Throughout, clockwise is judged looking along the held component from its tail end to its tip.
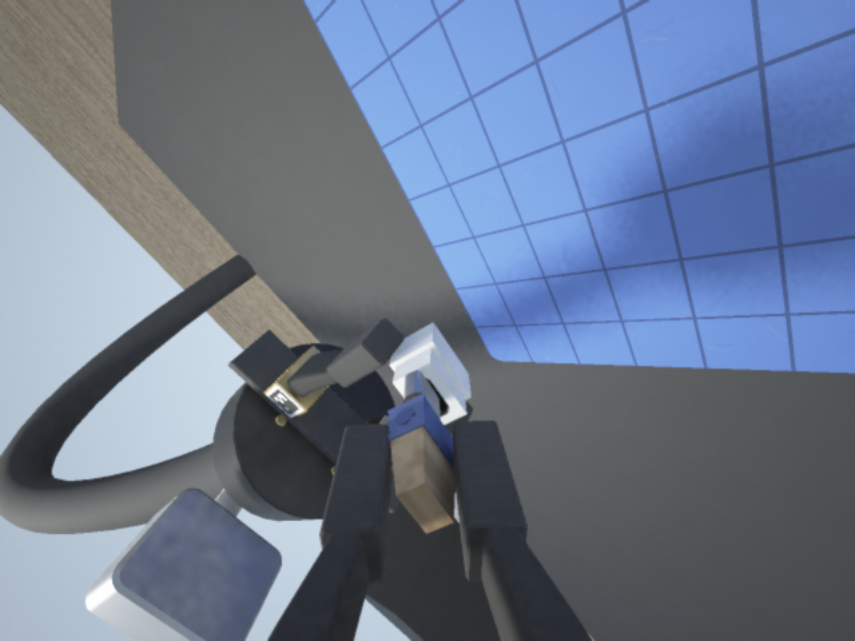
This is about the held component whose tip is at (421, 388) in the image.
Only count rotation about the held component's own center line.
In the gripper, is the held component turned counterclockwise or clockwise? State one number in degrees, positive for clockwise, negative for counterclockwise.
-28
